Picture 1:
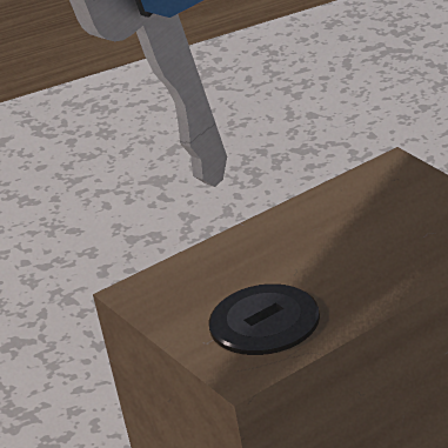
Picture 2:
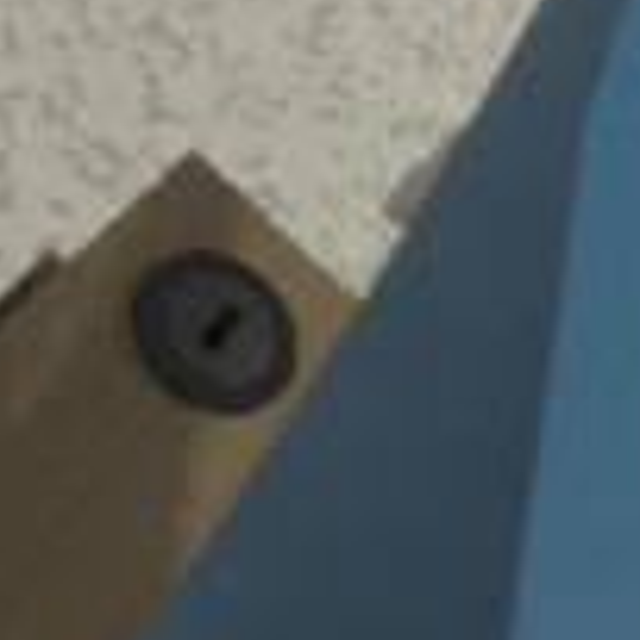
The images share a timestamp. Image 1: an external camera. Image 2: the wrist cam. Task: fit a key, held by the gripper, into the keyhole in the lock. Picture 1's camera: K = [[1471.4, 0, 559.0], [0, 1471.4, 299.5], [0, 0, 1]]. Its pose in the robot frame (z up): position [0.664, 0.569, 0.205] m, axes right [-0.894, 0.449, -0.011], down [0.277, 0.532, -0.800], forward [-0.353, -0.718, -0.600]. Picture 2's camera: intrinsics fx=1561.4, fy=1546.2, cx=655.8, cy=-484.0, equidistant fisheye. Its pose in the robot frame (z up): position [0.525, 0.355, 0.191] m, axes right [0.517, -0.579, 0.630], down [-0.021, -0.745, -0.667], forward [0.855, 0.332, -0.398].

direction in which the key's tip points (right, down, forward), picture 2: [-0.64, 0.73, 0.23]
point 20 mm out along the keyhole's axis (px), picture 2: (315, 262)

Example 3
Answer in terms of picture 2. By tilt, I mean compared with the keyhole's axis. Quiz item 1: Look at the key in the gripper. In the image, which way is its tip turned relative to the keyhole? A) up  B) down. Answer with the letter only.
B

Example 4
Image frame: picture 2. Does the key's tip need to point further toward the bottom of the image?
No
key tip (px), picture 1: (214, 181)
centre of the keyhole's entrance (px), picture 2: (221, 329)
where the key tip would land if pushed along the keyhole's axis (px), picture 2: (251, 314)
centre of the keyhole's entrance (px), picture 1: (263, 314)
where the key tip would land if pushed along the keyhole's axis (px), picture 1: (239, 321)

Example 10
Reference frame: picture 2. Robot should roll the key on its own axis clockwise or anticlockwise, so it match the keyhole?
clockwise

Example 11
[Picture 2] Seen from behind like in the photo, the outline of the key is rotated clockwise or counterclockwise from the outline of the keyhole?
counterclockwise
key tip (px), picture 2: (392, 214)
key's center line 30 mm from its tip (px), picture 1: (158, 27)

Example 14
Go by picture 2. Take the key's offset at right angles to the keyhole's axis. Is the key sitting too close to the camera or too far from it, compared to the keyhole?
Too far

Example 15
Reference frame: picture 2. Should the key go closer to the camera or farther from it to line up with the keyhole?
Closer

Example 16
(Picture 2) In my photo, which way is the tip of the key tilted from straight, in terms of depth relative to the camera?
Toward the camera

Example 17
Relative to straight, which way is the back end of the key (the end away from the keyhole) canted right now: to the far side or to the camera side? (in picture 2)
Far side
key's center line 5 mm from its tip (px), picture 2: (423, 186)
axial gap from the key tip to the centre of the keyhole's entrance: 28.3 mm
